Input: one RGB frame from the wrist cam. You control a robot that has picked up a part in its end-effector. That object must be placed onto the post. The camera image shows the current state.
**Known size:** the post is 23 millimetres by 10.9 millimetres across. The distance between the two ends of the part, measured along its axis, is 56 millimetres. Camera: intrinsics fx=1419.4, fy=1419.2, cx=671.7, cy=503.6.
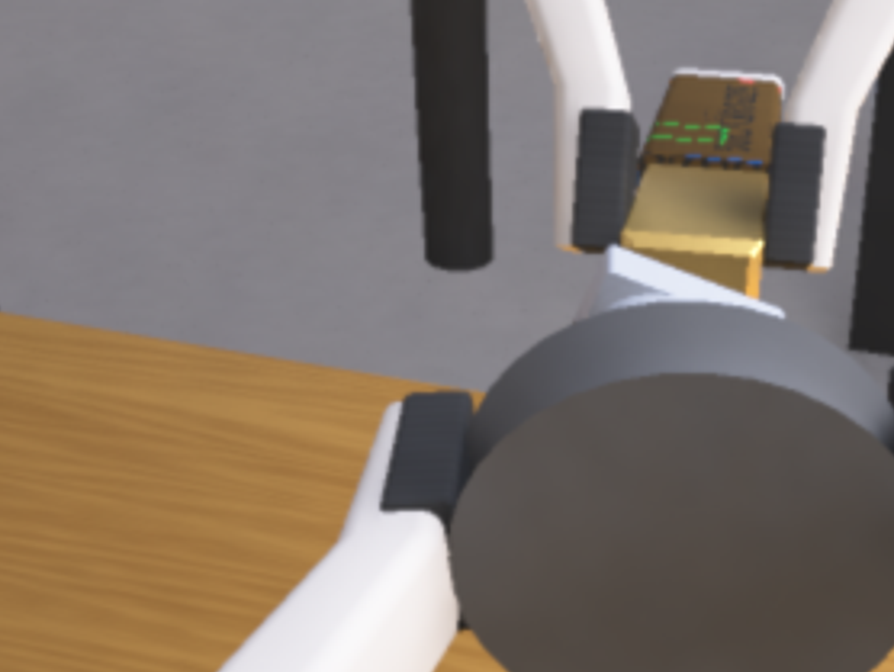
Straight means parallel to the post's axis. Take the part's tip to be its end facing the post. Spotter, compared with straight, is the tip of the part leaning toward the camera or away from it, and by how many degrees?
Toward the camera, 9°

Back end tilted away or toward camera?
away

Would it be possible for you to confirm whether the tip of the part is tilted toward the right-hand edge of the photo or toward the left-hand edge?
It is tilted toward the left-hand edge.

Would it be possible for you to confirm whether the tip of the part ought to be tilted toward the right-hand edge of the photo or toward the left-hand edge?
It ought to be tilted toward the right-hand edge.

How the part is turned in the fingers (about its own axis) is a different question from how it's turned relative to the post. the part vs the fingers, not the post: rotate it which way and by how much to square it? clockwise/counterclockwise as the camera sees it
counterclockwise, 27°

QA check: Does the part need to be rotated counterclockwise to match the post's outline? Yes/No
Yes

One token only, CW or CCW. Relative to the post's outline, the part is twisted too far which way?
CW
